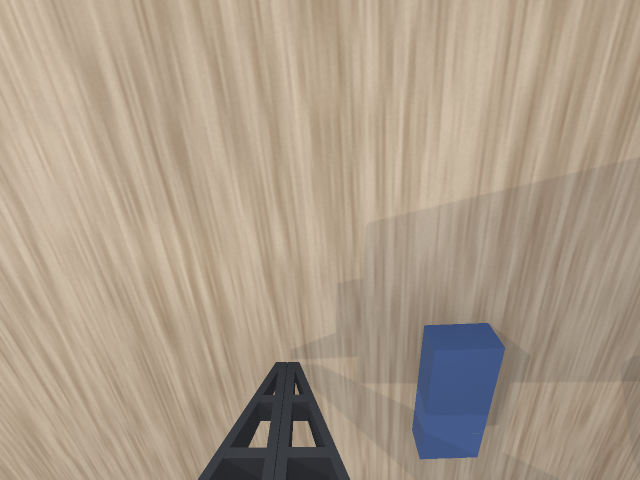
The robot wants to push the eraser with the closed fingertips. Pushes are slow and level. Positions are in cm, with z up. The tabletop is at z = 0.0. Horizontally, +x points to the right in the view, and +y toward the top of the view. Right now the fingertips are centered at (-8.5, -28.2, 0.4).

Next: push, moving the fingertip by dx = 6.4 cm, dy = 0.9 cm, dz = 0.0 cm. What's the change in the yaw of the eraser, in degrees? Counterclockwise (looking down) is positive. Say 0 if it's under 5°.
-41

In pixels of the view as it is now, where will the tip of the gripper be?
(486, 345)

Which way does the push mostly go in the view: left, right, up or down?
right
